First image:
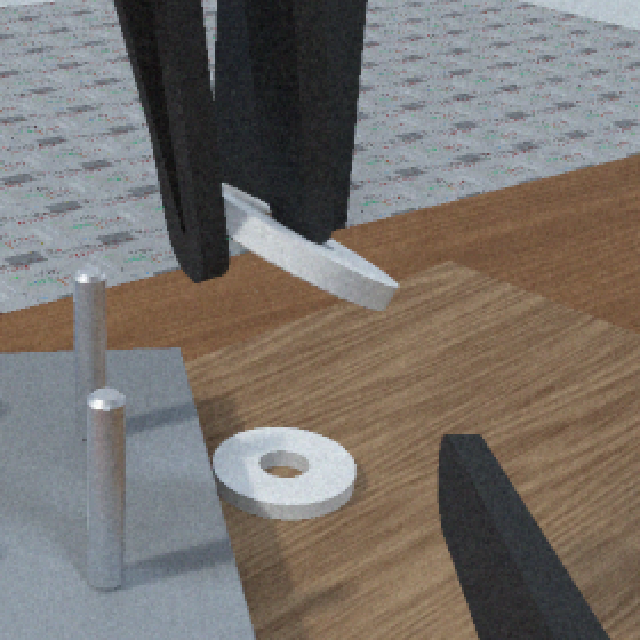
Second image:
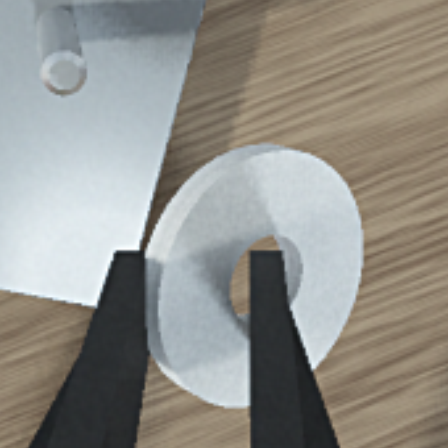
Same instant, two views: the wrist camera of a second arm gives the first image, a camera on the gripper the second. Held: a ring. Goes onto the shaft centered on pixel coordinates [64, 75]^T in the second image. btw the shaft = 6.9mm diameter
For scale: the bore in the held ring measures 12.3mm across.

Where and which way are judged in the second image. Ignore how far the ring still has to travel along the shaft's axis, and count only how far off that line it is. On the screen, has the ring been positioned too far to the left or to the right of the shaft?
It has been positioned too far to the right.
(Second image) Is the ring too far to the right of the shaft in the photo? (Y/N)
Y
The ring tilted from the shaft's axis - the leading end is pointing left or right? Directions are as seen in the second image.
left
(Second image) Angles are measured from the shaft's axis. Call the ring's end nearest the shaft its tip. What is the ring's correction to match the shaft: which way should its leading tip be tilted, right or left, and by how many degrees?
Right, 28 degrees
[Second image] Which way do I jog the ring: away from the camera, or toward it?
toward
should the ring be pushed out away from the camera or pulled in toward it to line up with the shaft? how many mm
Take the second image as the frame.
pulled in toward the camera, 25.9 mm
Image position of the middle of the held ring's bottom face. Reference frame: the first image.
(285, 256)
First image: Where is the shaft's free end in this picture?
(106, 394)
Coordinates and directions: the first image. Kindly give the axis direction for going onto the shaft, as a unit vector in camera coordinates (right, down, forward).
[-0.04, 0.89, 0.45]
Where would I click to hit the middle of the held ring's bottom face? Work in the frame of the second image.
(245, 270)
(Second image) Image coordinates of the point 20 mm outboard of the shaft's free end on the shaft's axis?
(69, 108)
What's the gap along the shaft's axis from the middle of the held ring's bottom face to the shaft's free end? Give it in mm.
30.9 mm
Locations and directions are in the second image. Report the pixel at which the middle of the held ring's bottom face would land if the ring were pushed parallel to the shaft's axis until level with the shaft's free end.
(211, 197)
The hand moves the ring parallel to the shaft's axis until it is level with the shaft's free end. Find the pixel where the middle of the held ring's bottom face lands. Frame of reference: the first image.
(273, 429)
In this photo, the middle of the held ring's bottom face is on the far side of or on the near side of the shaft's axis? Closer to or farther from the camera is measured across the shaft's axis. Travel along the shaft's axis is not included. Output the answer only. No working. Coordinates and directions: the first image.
near side
